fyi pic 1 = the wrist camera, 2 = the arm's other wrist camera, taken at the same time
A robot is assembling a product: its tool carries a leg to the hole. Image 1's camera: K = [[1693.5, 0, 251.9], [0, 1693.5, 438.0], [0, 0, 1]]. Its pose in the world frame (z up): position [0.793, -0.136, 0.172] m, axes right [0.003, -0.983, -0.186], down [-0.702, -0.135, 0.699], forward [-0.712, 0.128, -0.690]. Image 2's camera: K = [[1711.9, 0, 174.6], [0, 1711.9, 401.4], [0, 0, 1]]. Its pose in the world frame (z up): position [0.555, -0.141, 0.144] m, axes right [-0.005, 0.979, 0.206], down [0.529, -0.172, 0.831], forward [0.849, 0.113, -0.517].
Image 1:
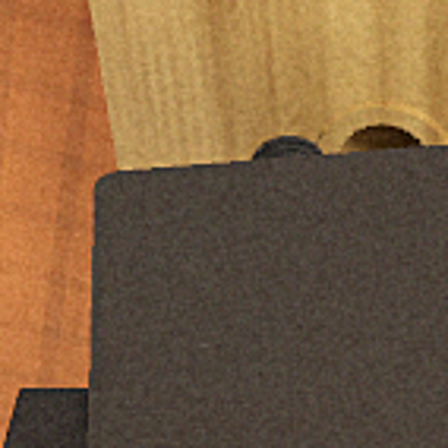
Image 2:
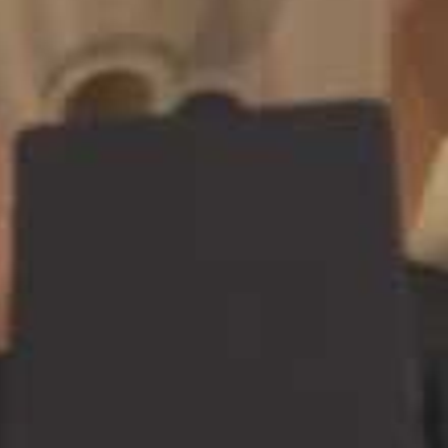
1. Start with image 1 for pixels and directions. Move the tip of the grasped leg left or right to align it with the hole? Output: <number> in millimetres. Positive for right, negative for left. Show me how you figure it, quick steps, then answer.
Tip at (287, 162), hole at (383, 166)
Gap along the axis ≈ 2.5 mm
Pushed straight in, it lands at (291, 148)
Its miss has a component of 93.1 px left
Scale that way ≈ 9.59 px/mm
Offset = 93.1 / 9.59 = 9.7 mm
=> 9.7

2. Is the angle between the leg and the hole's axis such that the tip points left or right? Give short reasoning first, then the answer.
Tip at (287, 162)
30 mm back along its center line: (295, 384)
If it were straight, that would be at (231, 355)
The difference has a component of 68.9 px right
At about 10.89 px/mm, that's 68.9 / 10.89 = 6.3 mm
Its rear end leans asin(6.3 / 30) = 12° that way, so its tip points left
=> Left

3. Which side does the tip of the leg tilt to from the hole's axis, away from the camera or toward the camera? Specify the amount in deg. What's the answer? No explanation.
Toward, 4°
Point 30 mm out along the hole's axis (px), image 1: (340, 358)
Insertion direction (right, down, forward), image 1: [0.19, -0.70, 0.69]
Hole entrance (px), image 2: (111, 105)
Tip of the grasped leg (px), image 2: (210, 115)
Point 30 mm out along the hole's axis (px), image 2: (172, 346)
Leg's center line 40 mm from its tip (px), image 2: (220, 427)
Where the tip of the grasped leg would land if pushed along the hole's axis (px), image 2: (204, 97)

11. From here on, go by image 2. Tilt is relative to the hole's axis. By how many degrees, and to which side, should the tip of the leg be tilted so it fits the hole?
10° to the left
